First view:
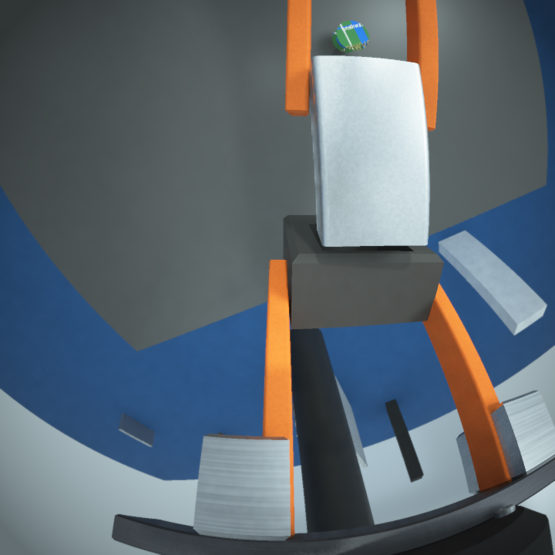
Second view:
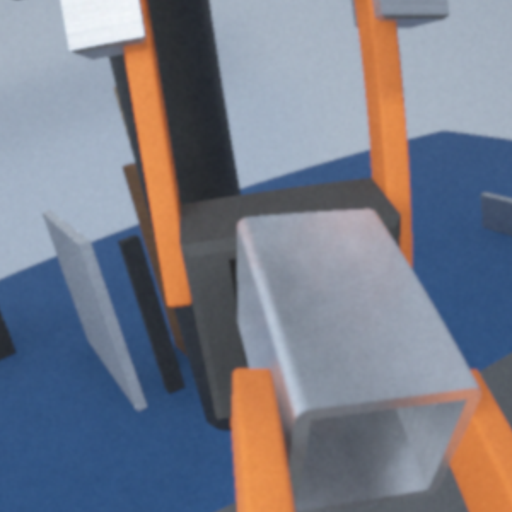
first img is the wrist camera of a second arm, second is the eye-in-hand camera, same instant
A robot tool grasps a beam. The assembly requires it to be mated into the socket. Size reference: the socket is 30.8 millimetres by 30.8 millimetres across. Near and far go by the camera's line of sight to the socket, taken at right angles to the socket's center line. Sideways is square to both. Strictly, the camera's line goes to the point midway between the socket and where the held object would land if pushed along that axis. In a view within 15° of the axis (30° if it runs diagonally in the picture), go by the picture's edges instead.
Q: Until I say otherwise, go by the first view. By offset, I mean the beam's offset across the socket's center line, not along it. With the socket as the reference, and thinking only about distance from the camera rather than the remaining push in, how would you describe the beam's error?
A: Closer to the camera than the target
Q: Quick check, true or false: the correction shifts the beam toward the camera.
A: False
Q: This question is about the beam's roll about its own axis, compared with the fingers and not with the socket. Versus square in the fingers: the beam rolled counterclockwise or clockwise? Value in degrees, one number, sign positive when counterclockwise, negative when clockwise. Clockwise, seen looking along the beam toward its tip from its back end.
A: 2.7
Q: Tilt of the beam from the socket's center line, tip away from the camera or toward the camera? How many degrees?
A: 5.8° toward
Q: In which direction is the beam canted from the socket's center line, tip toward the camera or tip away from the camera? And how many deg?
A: 5.8° toward
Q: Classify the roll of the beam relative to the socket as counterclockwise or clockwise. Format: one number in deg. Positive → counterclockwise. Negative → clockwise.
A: -6.3
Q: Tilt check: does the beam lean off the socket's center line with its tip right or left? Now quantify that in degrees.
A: 5.2° right
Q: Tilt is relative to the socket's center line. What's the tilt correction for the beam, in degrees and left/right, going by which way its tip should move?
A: 5.2° left
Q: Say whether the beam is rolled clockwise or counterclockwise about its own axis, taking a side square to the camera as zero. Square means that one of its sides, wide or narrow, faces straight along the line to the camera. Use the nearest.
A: counterclockwise
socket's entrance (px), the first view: [356, 235]
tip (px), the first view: [366, 235]
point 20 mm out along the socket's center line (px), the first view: [360, 179]
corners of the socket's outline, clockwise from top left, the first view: [308, 224], [380, 225], [414, 251], [322, 250]
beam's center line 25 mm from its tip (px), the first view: [364, 154]
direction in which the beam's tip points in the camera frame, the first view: [0.06, 0.94, 0.34]
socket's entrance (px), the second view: [302, 306]
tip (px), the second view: [305, 271]
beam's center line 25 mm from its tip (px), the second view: [336, 349]
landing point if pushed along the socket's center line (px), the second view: [302, 262]
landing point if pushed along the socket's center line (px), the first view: [365, 246]
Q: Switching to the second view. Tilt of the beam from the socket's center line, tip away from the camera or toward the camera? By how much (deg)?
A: 7.7° toward
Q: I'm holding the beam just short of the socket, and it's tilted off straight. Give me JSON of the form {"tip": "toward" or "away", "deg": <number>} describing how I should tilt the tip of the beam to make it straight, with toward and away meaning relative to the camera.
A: {"tip": "away", "deg": 7.7}
